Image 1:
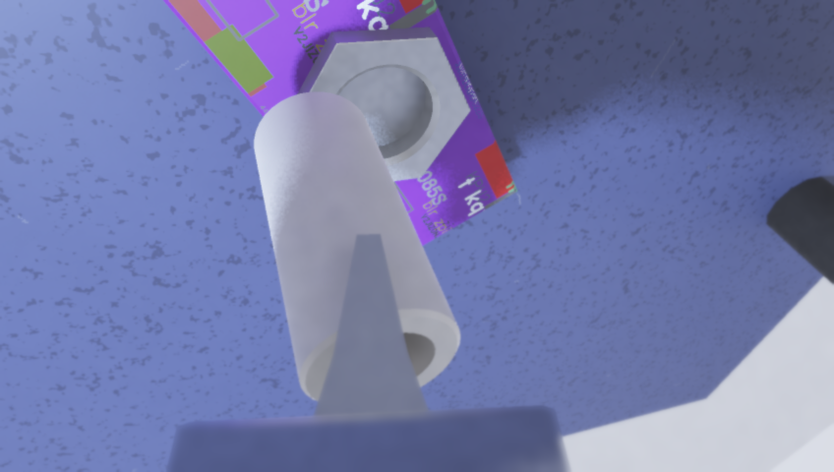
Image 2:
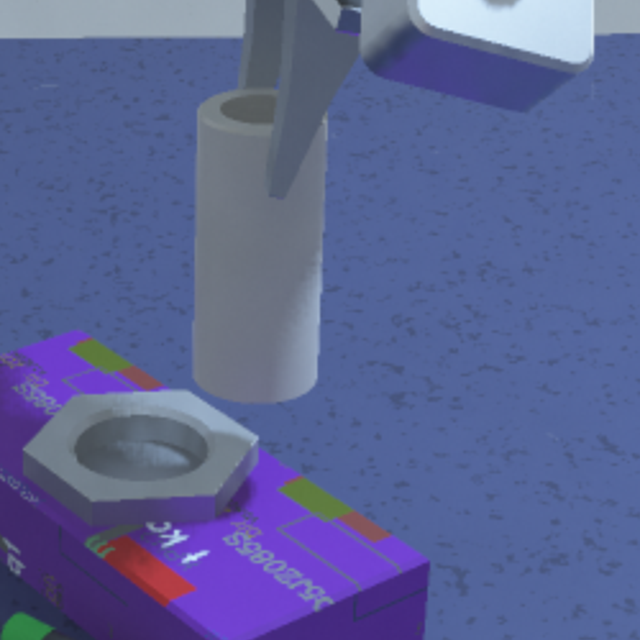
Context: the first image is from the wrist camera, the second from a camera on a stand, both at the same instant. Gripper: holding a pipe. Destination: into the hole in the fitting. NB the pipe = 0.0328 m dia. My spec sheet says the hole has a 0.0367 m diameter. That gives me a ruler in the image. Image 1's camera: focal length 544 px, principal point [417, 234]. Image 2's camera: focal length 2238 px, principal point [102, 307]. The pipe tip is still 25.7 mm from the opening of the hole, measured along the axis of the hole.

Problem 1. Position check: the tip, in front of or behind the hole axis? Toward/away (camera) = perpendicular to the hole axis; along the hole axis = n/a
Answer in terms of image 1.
in front
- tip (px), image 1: [313, 142]
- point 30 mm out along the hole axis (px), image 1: [410, 171]
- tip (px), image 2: [255, 374]
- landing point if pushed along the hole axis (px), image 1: [298, 97]
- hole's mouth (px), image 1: [384, 119]
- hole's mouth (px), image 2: [141, 442]
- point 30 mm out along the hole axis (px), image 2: [142, 345]
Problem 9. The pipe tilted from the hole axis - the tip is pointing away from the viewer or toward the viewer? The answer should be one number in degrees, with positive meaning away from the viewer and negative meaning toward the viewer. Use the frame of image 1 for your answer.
-1.7
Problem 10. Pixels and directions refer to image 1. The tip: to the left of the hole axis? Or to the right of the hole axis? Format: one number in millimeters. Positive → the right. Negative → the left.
-23.3
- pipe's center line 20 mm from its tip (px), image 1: [327, 187]
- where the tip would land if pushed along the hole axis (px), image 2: [251, 458]
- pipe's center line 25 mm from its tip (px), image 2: [257, 289]
